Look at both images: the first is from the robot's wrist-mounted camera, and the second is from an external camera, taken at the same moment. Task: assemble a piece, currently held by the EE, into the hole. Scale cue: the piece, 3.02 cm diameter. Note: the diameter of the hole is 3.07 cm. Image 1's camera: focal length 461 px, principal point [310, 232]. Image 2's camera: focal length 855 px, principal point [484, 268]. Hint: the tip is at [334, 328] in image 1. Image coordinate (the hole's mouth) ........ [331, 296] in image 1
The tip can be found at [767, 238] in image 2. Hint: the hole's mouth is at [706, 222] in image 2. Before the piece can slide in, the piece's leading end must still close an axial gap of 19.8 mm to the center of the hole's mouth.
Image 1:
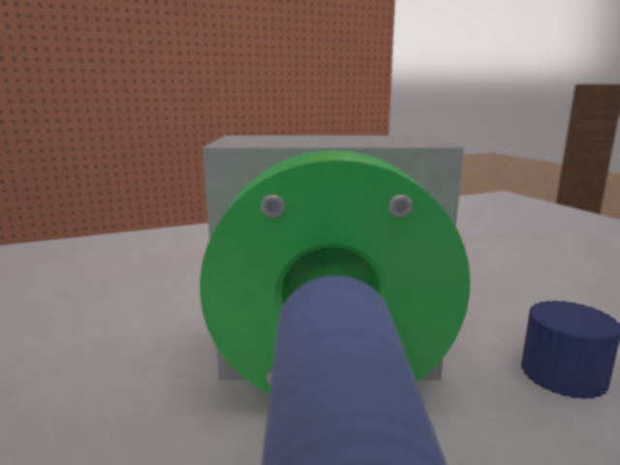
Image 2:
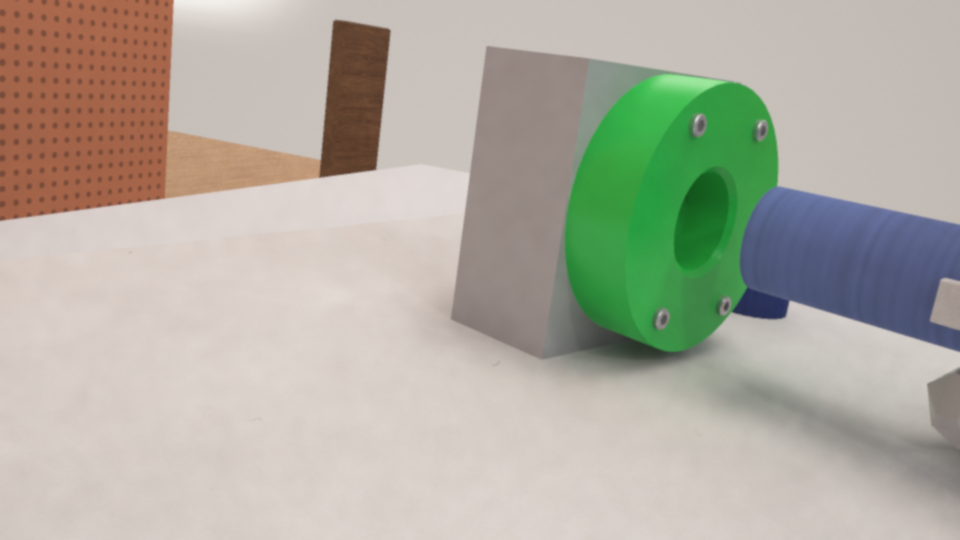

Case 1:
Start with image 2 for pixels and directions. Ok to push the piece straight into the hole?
Yes. It's lined up and straight, so slide it straight in.
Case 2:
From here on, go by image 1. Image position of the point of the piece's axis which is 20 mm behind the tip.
[340, 373]
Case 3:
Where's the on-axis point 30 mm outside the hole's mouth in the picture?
[336, 349]
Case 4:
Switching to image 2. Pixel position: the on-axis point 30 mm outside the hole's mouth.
[801, 247]
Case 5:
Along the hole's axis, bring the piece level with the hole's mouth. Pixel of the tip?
[706, 222]
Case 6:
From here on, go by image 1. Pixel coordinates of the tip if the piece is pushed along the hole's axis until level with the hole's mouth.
[331, 296]
